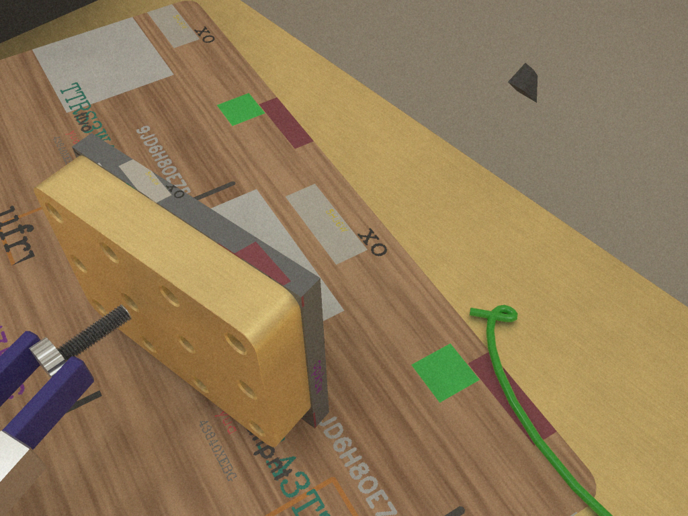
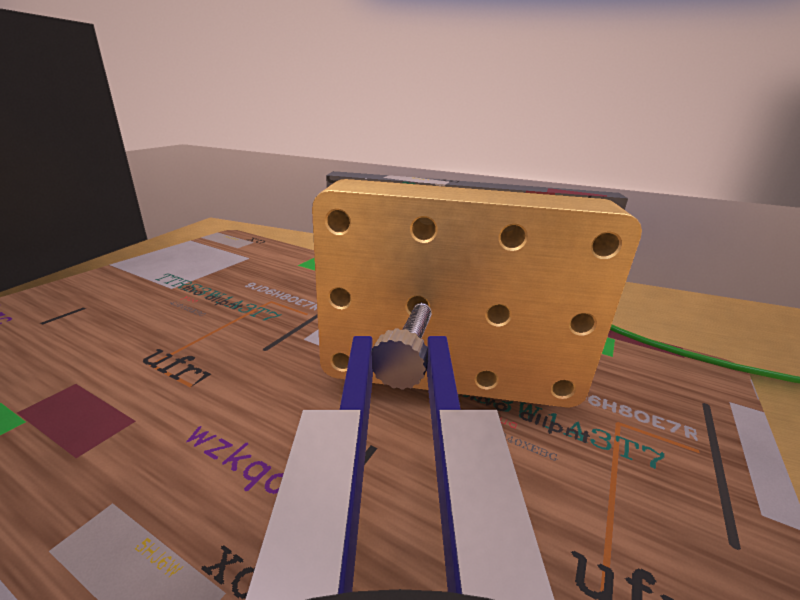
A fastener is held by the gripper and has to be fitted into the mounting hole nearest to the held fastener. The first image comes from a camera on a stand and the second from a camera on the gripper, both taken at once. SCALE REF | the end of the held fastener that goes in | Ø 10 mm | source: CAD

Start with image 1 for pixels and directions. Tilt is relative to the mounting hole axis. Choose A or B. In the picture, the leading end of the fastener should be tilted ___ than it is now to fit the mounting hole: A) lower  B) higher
B

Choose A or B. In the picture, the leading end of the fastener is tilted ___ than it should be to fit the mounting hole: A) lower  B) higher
A

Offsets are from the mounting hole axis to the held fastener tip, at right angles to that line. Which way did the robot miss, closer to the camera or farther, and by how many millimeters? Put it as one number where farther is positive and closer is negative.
-1.8 mm

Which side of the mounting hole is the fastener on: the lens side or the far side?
the lens side

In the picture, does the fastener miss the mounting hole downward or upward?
It misses downward in the picture.

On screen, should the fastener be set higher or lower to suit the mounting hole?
higher

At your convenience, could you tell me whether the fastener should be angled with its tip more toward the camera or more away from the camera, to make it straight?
Away
